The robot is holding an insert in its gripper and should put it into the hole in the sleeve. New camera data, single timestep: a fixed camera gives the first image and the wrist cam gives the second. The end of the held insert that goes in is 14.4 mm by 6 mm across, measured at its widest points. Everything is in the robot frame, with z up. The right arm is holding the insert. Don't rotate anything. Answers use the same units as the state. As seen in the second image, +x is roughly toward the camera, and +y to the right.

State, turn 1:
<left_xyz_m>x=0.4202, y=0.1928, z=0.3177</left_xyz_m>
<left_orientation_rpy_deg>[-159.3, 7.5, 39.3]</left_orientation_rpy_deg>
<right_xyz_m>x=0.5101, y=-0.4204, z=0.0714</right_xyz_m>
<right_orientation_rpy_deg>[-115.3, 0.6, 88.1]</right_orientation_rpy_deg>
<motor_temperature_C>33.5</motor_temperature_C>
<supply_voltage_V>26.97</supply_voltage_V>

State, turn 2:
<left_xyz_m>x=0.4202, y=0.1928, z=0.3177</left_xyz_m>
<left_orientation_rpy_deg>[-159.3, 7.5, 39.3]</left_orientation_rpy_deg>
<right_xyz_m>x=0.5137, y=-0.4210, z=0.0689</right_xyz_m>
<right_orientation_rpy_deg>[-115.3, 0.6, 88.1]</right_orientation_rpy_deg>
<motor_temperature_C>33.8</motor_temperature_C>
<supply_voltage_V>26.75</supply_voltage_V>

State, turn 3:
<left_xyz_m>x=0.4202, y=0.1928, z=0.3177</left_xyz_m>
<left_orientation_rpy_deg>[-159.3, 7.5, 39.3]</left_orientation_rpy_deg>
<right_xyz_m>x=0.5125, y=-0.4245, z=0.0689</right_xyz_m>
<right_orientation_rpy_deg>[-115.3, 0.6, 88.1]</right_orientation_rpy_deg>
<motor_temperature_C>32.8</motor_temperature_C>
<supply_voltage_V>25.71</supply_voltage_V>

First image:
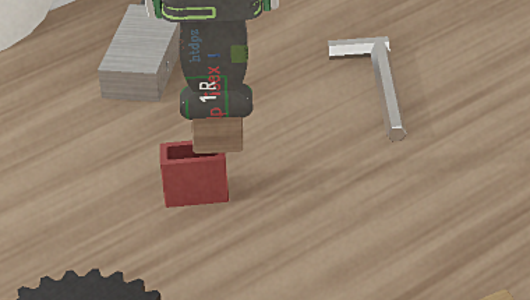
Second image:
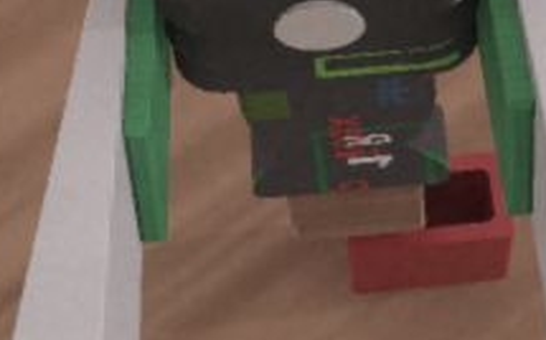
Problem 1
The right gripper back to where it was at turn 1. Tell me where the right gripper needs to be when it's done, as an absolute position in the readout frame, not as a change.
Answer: x=0.5101, y=-0.4204, z=0.0714
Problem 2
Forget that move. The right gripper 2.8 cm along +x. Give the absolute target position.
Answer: x=0.5405, y=-0.4245, z=0.0689
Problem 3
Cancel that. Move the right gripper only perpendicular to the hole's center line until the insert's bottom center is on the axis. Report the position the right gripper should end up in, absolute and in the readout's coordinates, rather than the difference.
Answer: x=0.5120, y=-0.4169, z=0.0689
